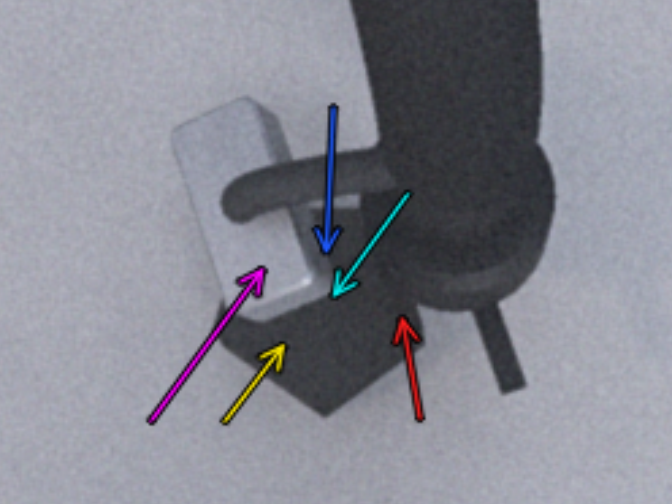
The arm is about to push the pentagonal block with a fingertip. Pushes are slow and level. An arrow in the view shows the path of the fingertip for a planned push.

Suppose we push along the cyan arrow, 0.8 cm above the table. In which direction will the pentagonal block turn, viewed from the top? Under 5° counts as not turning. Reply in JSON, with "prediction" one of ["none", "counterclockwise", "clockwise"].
{"prediction": "none"}
